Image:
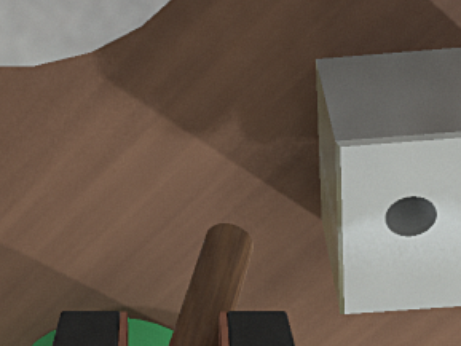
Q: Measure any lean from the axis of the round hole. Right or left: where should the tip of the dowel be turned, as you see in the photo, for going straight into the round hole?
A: left

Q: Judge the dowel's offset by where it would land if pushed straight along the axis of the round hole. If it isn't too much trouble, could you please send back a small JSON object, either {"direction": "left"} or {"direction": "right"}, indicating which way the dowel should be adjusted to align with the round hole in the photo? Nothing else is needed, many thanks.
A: {"direction": "right"}
